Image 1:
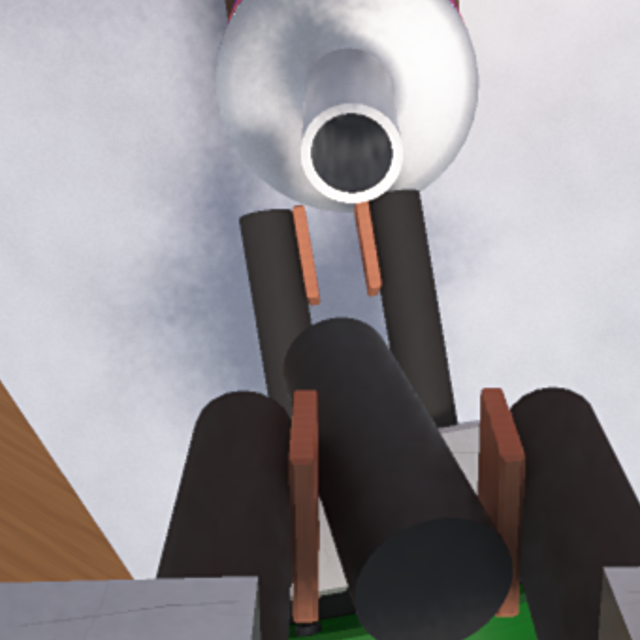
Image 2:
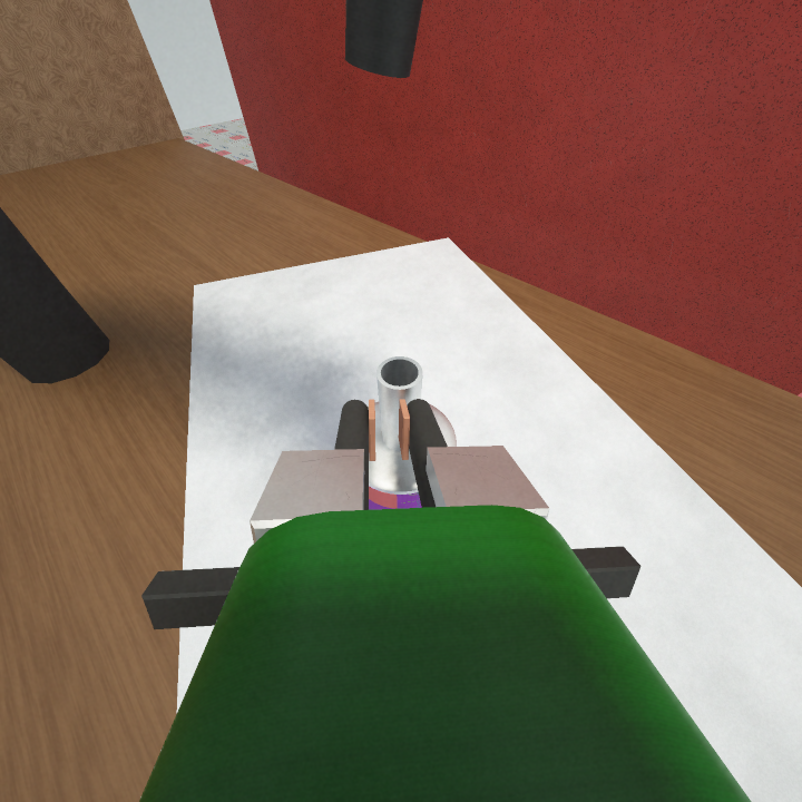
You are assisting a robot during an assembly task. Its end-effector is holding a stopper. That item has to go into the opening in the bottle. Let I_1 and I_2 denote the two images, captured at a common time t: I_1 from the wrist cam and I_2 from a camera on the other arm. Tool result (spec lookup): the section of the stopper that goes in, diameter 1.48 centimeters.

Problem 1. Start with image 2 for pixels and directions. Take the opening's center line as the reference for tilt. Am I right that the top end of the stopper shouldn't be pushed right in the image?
Yes

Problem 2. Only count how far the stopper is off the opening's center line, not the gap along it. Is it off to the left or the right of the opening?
left

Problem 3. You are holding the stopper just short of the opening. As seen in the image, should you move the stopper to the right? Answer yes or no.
Yes
